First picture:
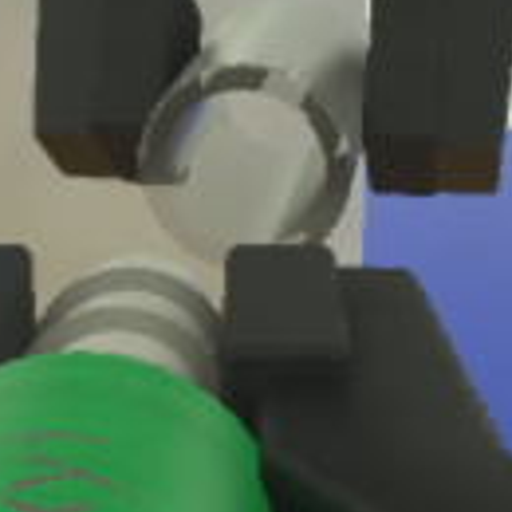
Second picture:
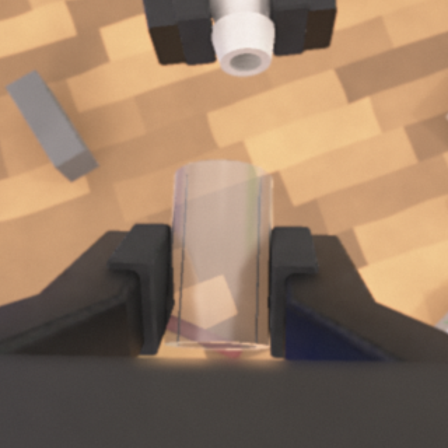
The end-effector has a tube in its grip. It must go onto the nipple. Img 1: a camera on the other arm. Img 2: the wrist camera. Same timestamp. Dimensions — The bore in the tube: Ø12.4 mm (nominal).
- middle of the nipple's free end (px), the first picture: (143, 325)
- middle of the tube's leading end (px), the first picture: (244, 170)
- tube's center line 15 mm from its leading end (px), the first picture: (270, 120)
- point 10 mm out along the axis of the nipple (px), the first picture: (157, 272)
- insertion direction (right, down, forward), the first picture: [-0.04, 0.33, -0.94]
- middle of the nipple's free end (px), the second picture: (245, 62)
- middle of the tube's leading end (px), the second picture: (223, 178)
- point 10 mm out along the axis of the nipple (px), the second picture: (250, 113)
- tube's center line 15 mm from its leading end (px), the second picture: (220, 266)
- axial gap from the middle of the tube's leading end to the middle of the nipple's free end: 23 mm
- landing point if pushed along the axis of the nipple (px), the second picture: (214, 53)
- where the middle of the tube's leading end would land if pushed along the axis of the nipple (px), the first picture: (230, 271)

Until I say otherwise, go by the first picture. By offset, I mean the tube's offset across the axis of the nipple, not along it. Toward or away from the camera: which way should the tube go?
Away from the camera

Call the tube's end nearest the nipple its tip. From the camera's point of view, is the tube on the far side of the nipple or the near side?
The near side

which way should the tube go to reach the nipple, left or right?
left

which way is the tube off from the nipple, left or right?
right

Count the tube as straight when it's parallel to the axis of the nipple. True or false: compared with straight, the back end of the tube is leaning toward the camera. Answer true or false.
true

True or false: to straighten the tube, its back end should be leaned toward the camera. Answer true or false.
false

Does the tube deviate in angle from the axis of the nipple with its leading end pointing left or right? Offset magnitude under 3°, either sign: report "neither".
left

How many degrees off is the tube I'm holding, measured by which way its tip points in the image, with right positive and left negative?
-6.0°
